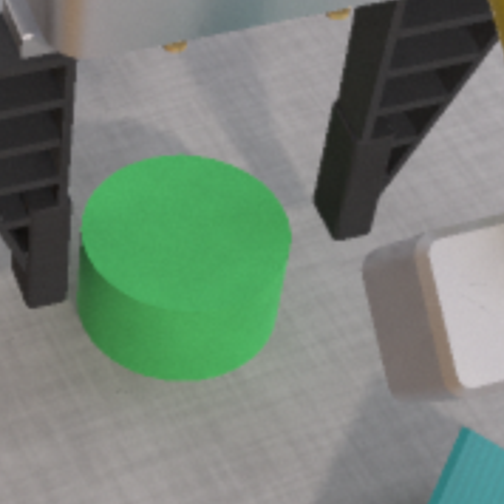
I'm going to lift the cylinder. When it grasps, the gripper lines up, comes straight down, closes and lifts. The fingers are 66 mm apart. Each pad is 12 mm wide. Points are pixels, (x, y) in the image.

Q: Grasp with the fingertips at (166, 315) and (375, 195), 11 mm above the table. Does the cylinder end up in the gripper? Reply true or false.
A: false
